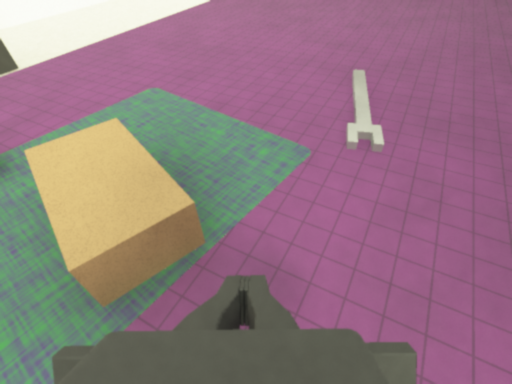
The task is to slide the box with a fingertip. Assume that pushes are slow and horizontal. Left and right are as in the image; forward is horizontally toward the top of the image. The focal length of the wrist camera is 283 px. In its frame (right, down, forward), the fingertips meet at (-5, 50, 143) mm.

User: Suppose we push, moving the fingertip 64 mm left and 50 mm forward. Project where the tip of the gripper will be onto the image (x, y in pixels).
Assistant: (148, 219)

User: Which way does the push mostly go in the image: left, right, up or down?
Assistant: left

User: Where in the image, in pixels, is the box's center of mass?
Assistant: (111, 194)

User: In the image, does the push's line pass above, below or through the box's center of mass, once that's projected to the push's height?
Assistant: Through it

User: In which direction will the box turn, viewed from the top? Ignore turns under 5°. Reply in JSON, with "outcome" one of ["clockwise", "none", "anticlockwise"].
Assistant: {"outcome": "none"}
